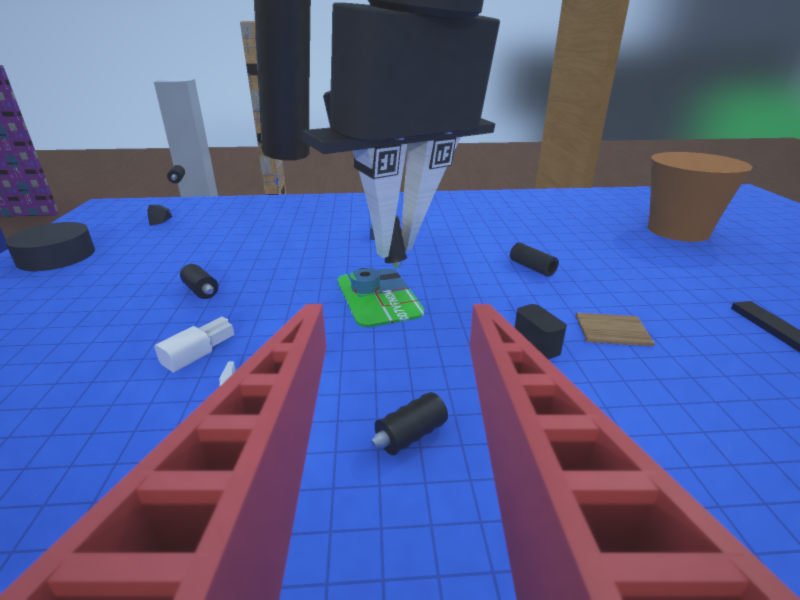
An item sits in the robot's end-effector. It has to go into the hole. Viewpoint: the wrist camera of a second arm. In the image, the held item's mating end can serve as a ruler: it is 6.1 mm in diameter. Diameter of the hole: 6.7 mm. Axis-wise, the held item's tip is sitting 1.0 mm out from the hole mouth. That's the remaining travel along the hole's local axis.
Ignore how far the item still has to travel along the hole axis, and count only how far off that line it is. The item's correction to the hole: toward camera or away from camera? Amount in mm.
Toward camera, 6.1 mm.

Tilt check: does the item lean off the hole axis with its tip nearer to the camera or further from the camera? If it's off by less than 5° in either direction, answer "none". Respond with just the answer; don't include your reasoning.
nearer

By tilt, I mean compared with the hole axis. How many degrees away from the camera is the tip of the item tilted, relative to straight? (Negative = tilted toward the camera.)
-10°

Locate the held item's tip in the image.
[397, 267]

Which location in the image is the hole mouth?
[365, 274]

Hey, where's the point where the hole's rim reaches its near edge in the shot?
[364, 276]

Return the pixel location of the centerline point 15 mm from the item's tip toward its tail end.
[393, 245]

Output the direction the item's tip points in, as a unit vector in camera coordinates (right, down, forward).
[0.20, 0.92, 0.33]

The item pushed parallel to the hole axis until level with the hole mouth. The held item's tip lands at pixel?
[397, 269]
